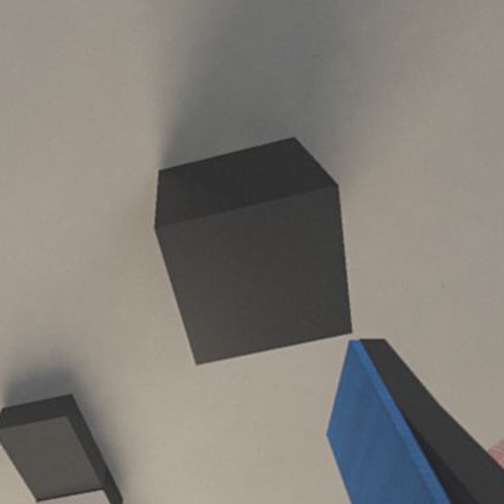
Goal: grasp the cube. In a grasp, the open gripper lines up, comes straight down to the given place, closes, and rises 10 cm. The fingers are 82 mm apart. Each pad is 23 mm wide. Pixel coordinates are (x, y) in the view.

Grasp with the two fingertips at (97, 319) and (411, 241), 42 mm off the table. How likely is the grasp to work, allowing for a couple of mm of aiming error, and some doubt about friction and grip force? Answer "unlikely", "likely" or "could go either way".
could go either way
